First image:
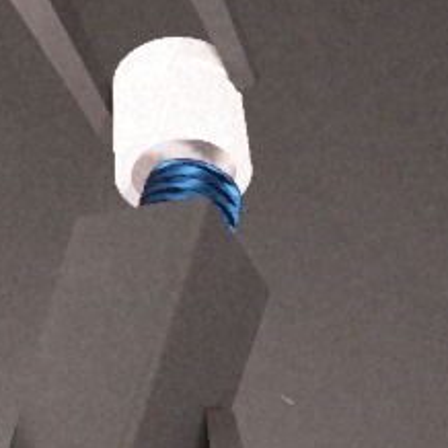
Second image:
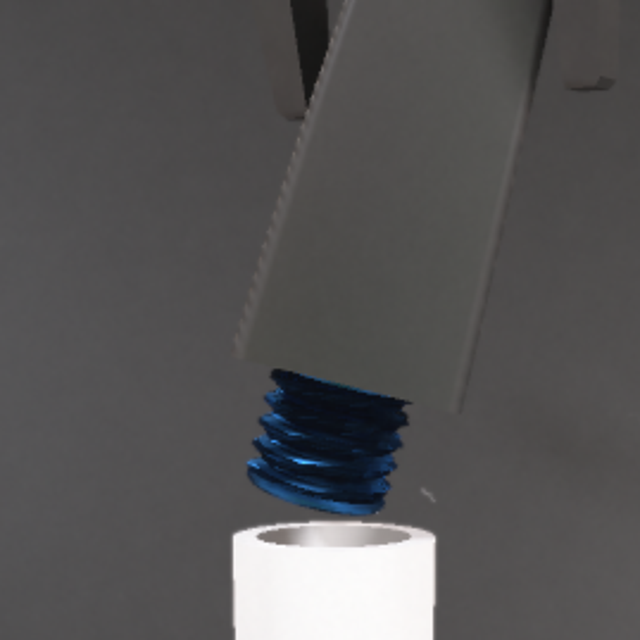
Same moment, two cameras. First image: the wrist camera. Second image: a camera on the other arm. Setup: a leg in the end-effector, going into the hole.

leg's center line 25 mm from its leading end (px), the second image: (374,268)
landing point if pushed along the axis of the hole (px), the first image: (192,168)

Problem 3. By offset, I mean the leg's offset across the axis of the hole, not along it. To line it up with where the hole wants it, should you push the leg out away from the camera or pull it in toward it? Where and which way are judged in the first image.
Push out

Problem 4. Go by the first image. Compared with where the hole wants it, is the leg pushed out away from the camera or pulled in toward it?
Pulled in
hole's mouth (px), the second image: (333,535)
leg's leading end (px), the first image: (194,190)
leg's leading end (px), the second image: (314,492)
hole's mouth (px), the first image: (183,175)
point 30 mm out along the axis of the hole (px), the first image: (195,328)

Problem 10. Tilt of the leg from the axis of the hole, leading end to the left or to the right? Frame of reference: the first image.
right
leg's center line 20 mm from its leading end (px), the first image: (163,289)
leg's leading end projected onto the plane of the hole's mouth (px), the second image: (315,536)
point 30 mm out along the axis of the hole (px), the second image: (333,262)

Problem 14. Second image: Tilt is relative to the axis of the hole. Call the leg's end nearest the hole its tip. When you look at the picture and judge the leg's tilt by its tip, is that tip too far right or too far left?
The tip is too far left.

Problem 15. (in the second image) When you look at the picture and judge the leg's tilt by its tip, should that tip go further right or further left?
The tip should go further right.
